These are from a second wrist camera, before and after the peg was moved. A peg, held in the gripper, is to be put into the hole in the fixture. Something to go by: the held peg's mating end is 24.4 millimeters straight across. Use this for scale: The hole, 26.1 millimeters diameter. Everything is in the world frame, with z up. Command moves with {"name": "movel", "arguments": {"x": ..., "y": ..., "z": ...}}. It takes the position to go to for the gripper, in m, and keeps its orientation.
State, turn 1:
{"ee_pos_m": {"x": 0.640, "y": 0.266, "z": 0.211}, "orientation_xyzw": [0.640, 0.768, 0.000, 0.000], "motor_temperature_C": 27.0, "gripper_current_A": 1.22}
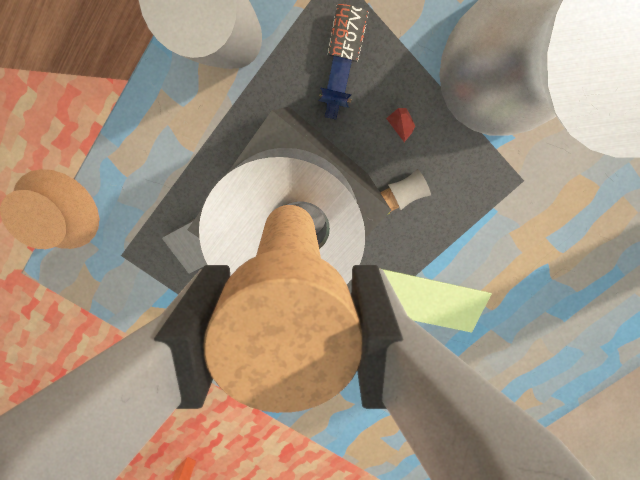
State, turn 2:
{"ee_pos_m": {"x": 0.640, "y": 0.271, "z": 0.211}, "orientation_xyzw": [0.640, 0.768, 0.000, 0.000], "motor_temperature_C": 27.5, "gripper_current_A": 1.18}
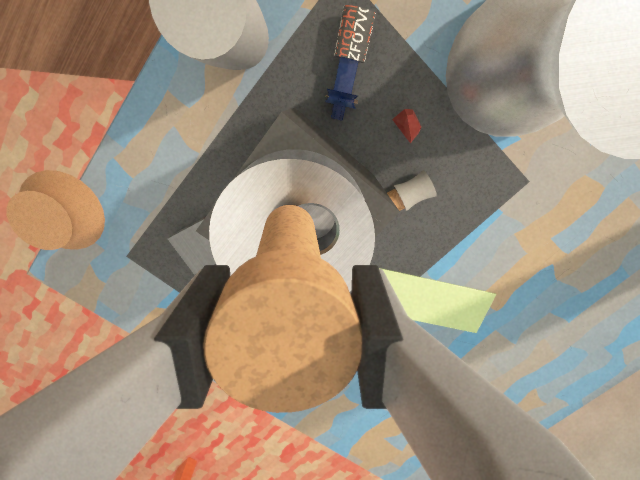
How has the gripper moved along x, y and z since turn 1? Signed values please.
{"x": 0.000, "y": 0.005, "z": 0.000}

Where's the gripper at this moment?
{"x": 0.640, "y": 0.271, "z": 0.211}
